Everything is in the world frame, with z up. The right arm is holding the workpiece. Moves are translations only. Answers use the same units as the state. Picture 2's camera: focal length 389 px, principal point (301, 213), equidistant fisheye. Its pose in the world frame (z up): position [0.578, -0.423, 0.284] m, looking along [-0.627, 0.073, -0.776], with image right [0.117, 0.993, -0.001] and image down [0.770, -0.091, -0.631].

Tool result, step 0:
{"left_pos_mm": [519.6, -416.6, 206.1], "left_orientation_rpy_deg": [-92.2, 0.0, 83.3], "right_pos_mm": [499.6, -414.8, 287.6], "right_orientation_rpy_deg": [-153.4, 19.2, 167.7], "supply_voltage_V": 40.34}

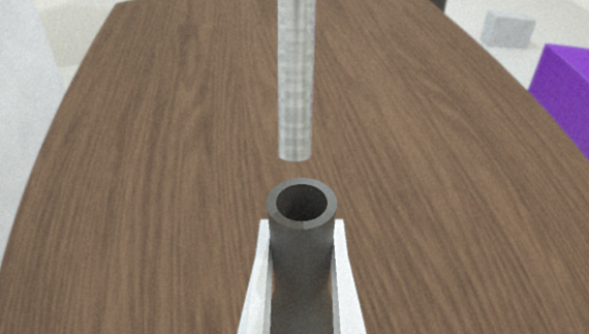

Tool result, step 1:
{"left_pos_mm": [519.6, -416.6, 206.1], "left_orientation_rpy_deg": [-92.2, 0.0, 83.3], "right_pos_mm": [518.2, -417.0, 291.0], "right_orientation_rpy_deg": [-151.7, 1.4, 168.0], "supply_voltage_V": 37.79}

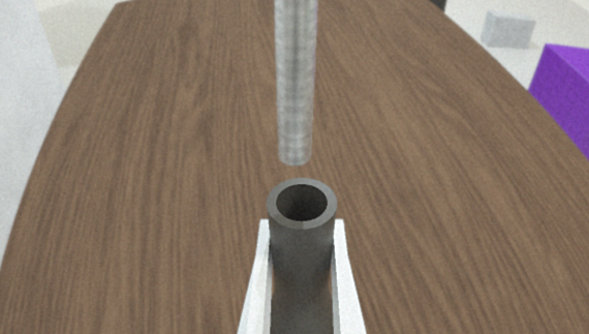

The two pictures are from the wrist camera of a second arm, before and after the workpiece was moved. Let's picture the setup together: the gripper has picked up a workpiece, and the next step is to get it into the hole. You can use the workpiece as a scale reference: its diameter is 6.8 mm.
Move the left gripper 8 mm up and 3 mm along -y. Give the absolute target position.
[519.6, -419.6, 214.1]
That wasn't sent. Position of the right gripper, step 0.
[499.6, -414.8, 287.6]
